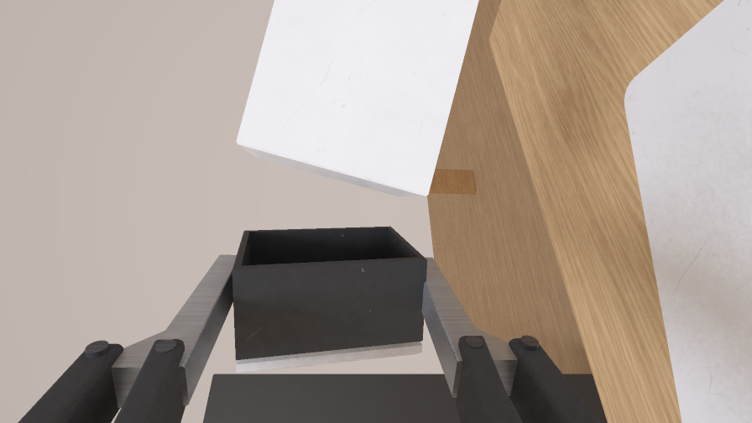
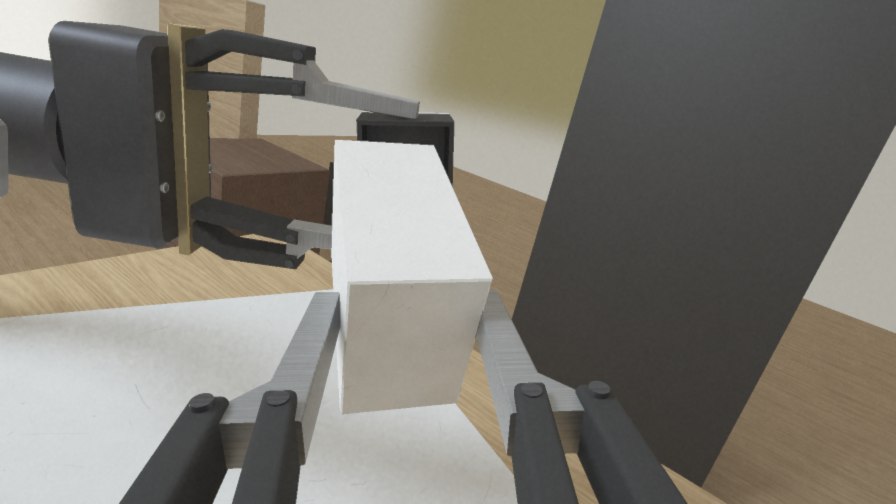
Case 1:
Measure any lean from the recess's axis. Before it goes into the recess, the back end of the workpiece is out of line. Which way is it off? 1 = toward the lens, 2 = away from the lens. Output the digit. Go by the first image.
2
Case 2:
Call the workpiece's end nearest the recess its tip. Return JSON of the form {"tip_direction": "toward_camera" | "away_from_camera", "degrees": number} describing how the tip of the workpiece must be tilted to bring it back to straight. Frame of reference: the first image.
{"tip_direction": "away_from_camera", "degrees": 11}
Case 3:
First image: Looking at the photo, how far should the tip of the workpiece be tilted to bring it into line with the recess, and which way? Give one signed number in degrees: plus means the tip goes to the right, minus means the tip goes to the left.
14°
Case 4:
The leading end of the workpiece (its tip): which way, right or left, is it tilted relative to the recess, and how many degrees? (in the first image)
Left, 14°
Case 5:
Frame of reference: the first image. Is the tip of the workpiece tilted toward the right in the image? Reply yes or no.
no
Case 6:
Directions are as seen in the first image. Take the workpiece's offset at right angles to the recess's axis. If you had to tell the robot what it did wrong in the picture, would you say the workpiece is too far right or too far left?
I'd say it's too far right.
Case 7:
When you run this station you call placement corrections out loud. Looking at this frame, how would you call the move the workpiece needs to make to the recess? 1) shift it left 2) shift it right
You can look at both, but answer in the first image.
1
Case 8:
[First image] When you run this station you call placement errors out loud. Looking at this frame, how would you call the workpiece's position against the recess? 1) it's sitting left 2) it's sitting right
2
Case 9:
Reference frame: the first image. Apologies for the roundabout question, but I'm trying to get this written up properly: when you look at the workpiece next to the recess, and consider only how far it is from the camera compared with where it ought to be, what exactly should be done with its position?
Move it farther from the camera
